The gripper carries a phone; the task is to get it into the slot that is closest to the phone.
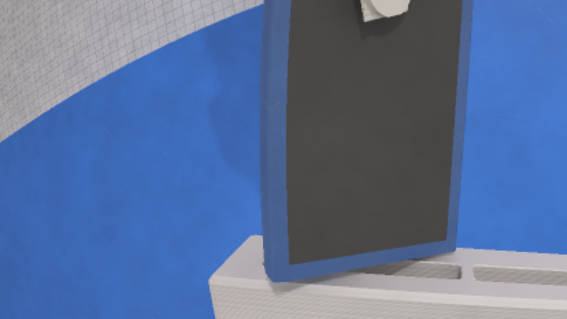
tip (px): x=366, y=260
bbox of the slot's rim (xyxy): [261, 251, 461, 279]
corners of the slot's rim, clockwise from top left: x=272, y=251, x=461, y=264, x=461, y=279, x=261, y=265
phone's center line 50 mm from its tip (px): x=370, y=110
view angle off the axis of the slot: 64.2 deg
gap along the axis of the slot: 3.1 mm
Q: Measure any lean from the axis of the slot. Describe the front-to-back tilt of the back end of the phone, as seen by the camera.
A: Leaning away from the camera
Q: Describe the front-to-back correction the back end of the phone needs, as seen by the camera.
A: Leaning toward the camera
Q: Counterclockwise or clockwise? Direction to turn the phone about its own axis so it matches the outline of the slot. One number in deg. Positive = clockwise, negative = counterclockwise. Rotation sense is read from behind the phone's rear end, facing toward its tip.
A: 36.2
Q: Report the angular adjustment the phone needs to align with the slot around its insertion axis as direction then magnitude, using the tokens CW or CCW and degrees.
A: CW 36.2
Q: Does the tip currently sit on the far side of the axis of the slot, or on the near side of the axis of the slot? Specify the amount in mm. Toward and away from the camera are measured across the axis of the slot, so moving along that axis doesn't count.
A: near side, 3.3 mm
